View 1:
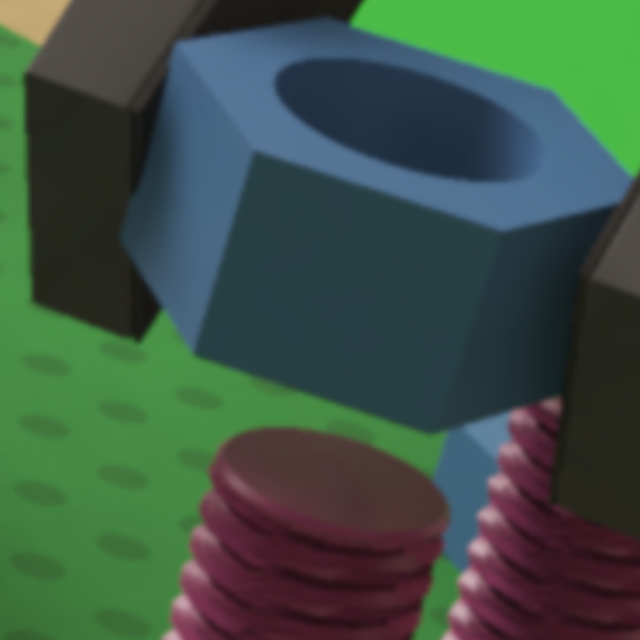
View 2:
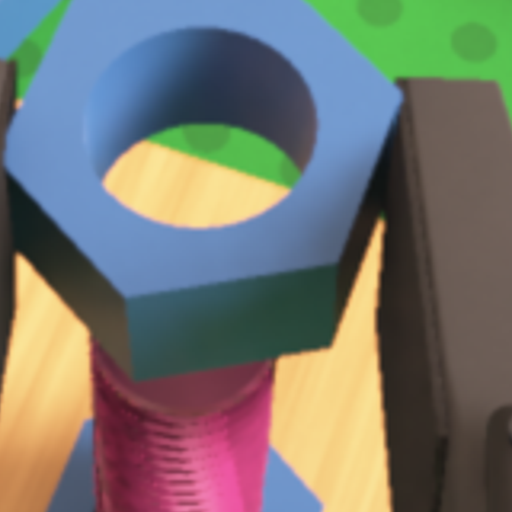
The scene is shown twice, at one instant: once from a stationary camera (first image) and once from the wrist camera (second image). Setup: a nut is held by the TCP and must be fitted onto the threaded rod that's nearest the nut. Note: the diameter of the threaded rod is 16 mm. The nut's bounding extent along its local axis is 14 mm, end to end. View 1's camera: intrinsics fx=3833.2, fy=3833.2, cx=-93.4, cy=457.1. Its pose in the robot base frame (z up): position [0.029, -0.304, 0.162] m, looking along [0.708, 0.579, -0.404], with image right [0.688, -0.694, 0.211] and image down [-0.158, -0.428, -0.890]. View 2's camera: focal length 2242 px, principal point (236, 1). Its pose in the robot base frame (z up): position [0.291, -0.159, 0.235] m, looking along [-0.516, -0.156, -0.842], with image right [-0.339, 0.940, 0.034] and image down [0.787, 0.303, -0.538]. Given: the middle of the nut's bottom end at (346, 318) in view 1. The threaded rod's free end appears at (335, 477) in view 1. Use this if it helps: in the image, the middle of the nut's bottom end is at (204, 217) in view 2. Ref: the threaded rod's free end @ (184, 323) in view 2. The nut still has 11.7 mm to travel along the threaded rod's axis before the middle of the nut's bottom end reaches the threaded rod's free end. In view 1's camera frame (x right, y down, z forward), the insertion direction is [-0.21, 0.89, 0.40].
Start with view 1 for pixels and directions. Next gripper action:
Tilt the nut's upper end 3° away from the camera, pivoting on its leading end. Shift the nut 2.0 mm right and 3.2 mm away from the camera. Then guide it straight on.
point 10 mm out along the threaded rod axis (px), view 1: (376, 335)
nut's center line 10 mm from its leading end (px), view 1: (393, 172)
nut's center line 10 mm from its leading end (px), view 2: (201, 150)
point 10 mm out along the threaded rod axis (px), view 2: (186, 269)
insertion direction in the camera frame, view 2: [-0.03, 0.54, 0.84]
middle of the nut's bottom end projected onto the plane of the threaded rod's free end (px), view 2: (200, 283)
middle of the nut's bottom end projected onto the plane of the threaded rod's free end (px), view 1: (298, 487)
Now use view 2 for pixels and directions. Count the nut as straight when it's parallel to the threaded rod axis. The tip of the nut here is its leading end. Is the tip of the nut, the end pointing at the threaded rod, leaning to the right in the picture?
Yes
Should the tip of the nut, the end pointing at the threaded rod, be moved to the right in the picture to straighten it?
No
